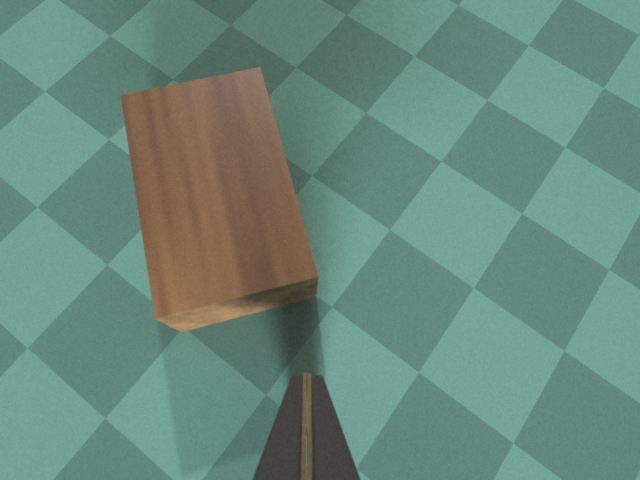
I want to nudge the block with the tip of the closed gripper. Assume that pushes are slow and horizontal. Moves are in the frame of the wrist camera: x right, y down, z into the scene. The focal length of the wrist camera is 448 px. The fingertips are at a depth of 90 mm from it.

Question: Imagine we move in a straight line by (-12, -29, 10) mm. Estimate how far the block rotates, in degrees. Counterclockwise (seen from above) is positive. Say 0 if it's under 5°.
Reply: 0

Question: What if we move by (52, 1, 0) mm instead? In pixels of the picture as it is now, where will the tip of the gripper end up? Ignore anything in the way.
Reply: (565, 414)
